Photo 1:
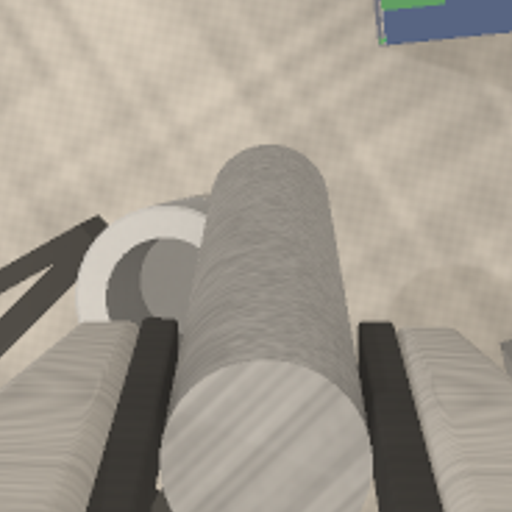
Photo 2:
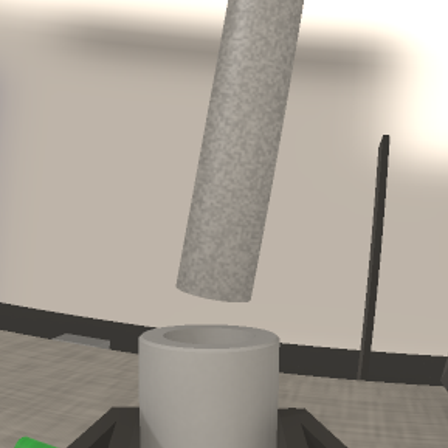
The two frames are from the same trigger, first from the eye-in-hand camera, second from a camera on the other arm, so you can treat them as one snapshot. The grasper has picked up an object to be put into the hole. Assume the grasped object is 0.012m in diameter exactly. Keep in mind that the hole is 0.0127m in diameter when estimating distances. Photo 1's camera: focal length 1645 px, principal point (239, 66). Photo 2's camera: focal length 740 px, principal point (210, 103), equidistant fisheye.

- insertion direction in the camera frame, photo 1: [0.11, 0.04, 0.99]
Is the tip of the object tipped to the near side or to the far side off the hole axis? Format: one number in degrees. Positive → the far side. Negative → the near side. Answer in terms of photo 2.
3.0
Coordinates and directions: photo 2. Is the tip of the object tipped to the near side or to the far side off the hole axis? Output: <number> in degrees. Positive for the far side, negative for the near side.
3.0
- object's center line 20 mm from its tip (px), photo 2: (236, 168)
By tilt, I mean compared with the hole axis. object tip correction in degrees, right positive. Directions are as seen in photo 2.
9.9
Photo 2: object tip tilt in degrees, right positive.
-9.9
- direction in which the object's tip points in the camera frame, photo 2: [-0.18, 0.98, -0.08]
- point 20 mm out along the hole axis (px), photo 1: (133, 319)
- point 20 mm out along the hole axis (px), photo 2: (210, 191)
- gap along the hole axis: 4.1 mm
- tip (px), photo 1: (269, 202)
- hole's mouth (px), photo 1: (165, 298)
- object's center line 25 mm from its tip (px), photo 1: (268, 259)
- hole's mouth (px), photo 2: (209, 335)
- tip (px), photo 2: (213, 292)
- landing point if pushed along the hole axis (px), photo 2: (213, 318)
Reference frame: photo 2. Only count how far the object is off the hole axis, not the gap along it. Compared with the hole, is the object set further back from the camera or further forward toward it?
Further back
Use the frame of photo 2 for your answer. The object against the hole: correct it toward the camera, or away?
toward the camera
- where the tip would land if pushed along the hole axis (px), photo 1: (272, 201)
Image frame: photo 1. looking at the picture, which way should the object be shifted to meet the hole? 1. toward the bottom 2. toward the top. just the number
1
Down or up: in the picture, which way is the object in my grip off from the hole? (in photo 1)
up
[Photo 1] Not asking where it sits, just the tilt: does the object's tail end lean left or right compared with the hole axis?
right
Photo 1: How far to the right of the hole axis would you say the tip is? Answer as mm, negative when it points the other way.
11.2
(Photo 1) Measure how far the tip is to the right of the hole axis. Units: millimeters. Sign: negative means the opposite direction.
11.2
